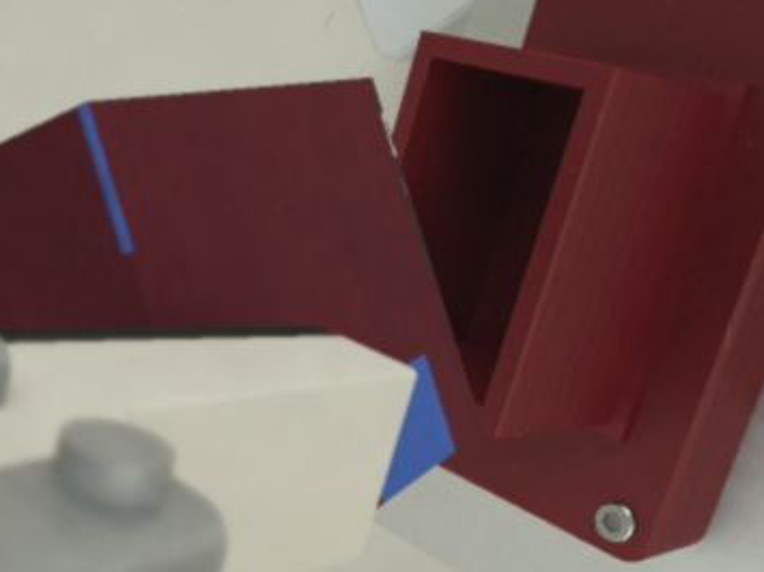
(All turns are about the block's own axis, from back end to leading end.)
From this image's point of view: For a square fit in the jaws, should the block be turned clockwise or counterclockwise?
Clockwise
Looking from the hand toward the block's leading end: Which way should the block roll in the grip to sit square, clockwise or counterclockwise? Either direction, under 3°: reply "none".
Clockwise
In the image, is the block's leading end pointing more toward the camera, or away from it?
Away
